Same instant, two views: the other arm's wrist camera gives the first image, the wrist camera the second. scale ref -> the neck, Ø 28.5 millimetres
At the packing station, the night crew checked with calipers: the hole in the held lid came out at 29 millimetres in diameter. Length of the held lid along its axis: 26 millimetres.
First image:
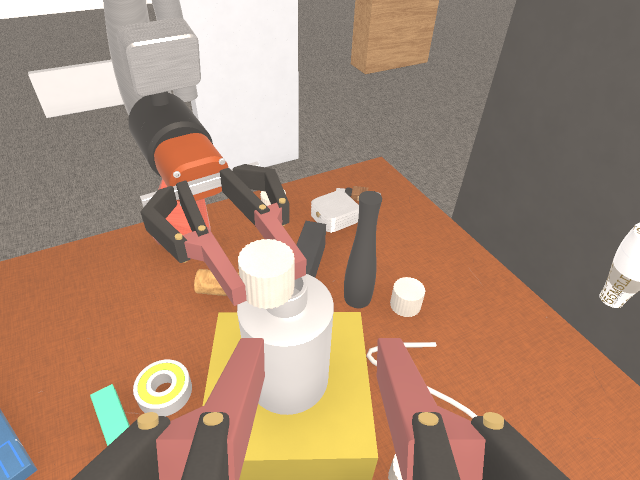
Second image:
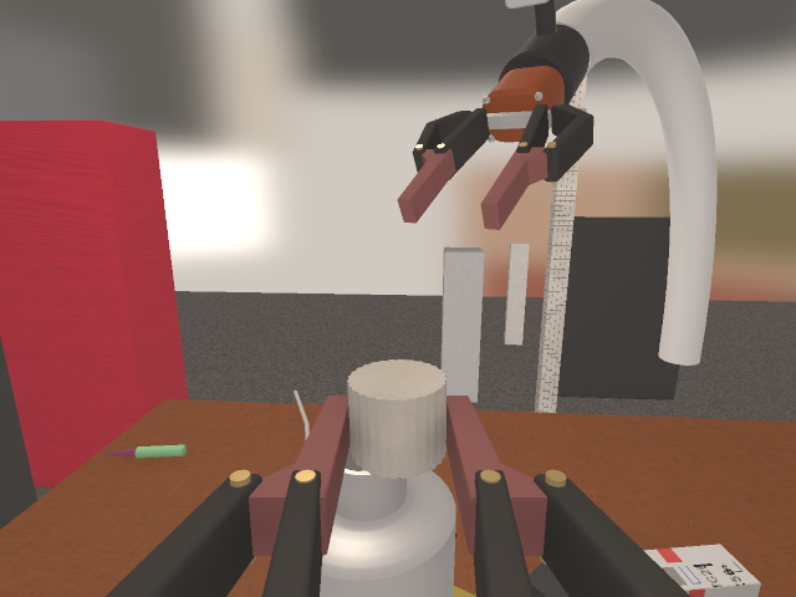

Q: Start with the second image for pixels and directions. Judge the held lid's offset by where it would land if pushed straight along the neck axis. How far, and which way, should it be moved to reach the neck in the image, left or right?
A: 11 mm left

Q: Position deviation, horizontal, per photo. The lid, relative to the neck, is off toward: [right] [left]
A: Right

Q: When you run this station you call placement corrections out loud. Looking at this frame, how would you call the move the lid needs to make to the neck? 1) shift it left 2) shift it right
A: 1

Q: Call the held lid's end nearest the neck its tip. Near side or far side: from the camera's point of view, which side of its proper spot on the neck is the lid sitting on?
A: Near side
